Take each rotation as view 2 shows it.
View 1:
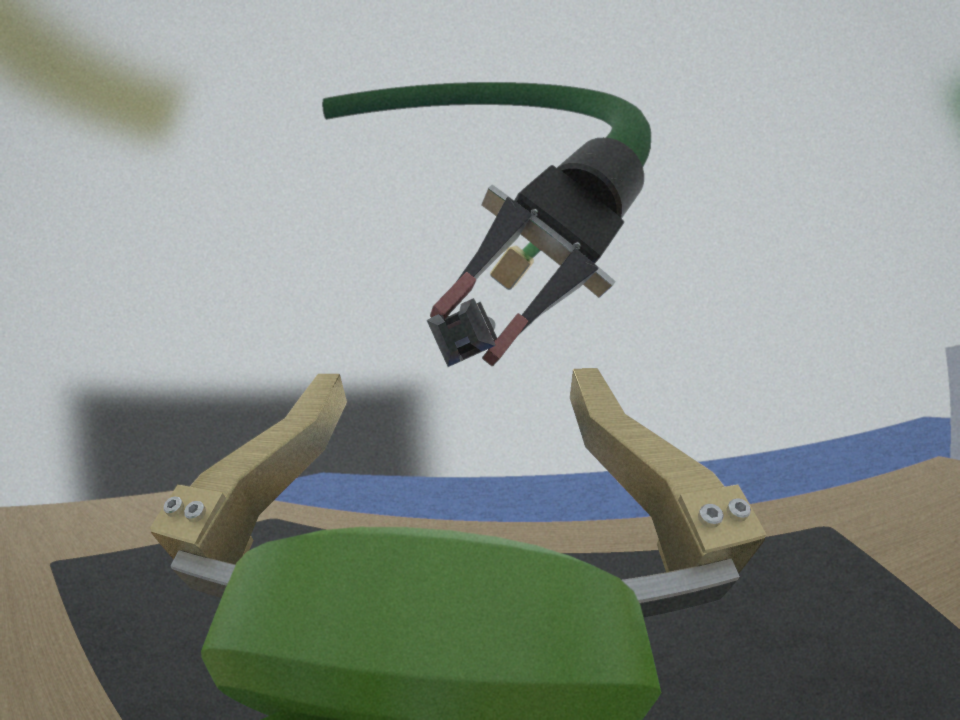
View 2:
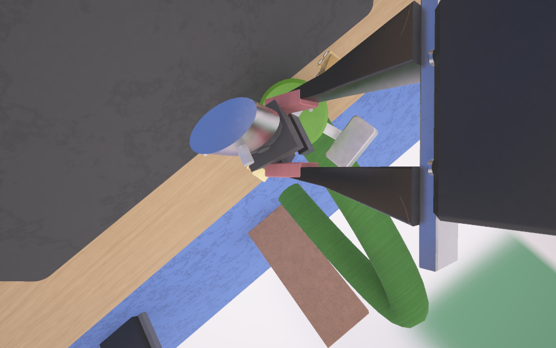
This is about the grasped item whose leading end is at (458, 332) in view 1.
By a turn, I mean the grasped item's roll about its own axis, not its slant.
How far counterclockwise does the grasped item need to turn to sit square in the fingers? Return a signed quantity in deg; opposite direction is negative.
-27
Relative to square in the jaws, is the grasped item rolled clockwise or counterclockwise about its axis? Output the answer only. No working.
counterclockwise
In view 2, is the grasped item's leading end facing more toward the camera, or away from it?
away
